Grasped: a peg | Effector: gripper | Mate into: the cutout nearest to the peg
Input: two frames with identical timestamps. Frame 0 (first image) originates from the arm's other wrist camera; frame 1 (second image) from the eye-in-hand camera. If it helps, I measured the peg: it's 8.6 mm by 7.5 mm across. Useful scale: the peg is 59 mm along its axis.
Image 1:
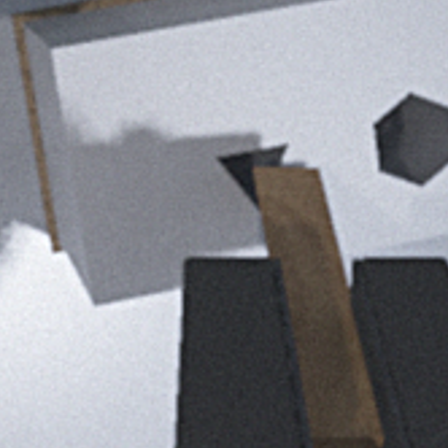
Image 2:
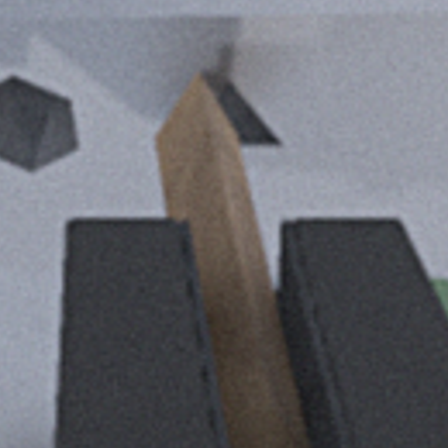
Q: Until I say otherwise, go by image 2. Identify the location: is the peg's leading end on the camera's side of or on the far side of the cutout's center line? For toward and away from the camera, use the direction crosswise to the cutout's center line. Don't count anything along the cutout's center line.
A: camera's side

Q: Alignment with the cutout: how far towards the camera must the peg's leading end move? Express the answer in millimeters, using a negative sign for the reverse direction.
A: -1.3

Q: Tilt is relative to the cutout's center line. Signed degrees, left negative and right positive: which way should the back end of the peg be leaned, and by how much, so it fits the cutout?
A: -10°

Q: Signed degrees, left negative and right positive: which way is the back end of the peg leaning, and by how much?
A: +10°

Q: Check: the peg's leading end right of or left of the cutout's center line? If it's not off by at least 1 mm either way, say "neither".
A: left

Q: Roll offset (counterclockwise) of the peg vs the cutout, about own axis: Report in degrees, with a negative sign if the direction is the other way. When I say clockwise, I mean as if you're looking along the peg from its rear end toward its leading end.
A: -8

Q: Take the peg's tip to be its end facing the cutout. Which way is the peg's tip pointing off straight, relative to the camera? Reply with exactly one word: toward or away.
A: away

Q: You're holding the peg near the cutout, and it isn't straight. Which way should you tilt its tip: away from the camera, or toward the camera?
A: toward
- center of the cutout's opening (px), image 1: (255, 171)
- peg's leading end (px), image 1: (285, 184)
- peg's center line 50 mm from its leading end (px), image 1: (329, 401)
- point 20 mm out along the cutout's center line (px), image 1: (299, 205)
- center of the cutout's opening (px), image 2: (233, 124)
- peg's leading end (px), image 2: (196, 115)
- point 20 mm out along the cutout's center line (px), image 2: (212, 254)
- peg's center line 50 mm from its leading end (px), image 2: (252, 389)
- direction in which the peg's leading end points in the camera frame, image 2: [0.00, -0.35, 0.94]
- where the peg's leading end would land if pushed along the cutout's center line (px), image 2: (198, 107)
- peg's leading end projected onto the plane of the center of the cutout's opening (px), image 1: (283, 182)
